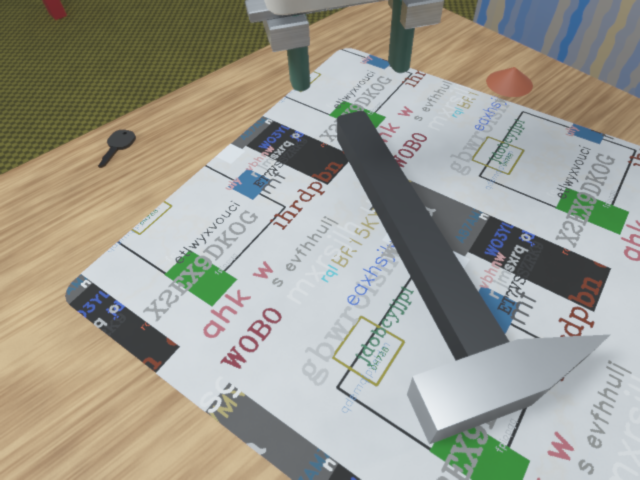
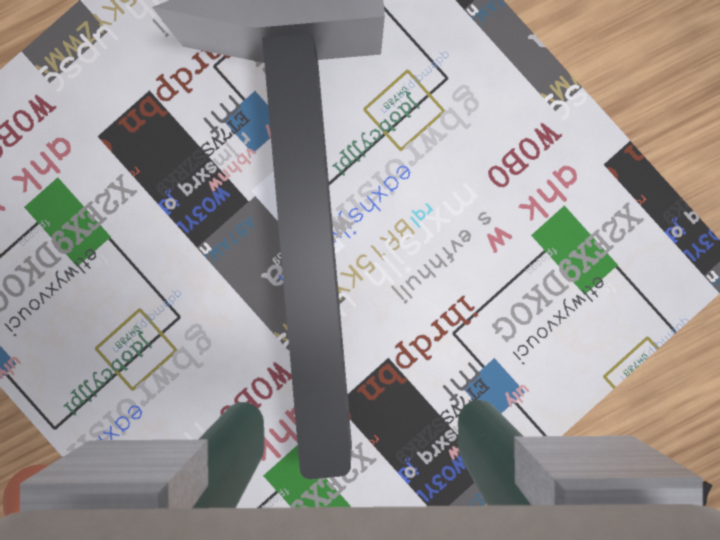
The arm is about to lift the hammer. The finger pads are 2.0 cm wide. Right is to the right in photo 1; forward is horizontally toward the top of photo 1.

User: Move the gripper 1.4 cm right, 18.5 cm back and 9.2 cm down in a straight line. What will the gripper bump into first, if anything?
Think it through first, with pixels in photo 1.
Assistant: Path of the gripper's tip: (350, 75) to (383, 398)
Height above the table: 10.6 cm to 1.4 cm
After 19.3 cm, a finger hits the hammer at (444, 365).
Answer: The hammer
